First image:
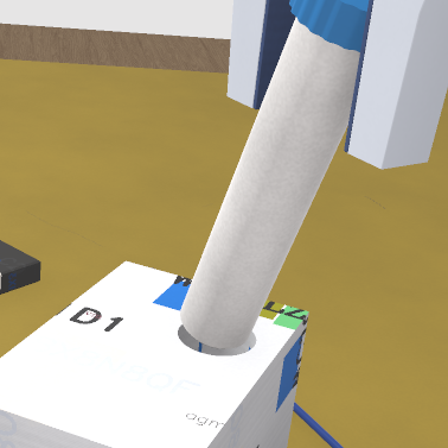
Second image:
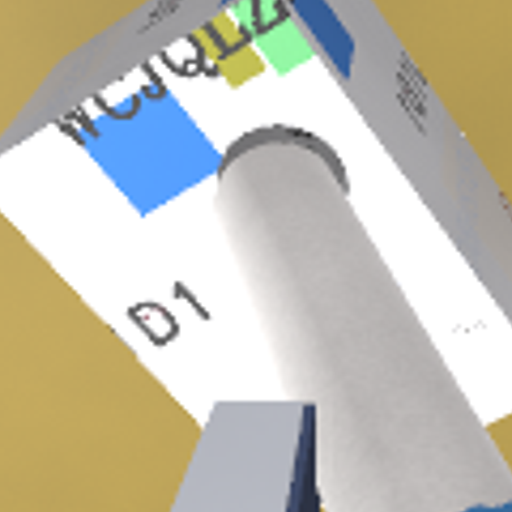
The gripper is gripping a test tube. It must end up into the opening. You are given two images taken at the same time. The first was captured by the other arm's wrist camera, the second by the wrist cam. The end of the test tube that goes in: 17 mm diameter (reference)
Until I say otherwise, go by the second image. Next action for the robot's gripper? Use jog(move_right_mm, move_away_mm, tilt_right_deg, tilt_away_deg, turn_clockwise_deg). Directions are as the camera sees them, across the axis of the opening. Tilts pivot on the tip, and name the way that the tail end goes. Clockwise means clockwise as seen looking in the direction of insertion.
jog(0.7, -0.7, -18, 7, 0)
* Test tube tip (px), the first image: (214, 324)
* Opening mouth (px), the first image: (217, 335)
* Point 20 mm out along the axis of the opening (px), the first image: (226, 257)
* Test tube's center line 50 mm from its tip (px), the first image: (288, 152)
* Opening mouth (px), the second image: (283, 185)
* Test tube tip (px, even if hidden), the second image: (274, 196)
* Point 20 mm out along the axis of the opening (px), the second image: (264, 257)
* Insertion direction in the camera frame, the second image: [0.00, -0.52, 0.86]
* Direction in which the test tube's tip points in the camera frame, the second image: [-0.33, -0.48, 0.81]
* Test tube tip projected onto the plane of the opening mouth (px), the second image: (276, 188)
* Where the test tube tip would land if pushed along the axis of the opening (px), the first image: (213, 334)
